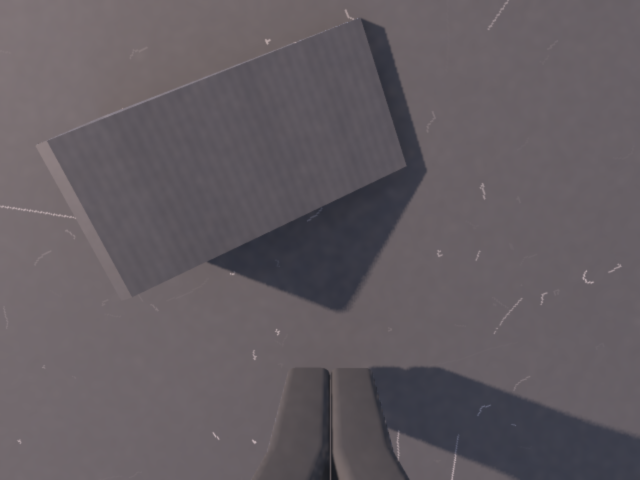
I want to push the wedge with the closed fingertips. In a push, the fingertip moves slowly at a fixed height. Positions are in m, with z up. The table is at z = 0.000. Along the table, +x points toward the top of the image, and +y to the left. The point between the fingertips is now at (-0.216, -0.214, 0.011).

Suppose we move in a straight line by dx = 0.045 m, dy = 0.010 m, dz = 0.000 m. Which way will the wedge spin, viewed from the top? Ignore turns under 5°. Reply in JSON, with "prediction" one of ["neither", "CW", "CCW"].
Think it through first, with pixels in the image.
The push goes from (330, 398) to (274, 193).
In the image, it goes mostly up.
The center of mass is at (211, 162). Projected to the push's height, it's at (208, 166).
The push's line passes right of the center of mass.
Pushing up, right of the center of mass, turns it counterclockwise.
Answer: {"prediction": "CCW"}
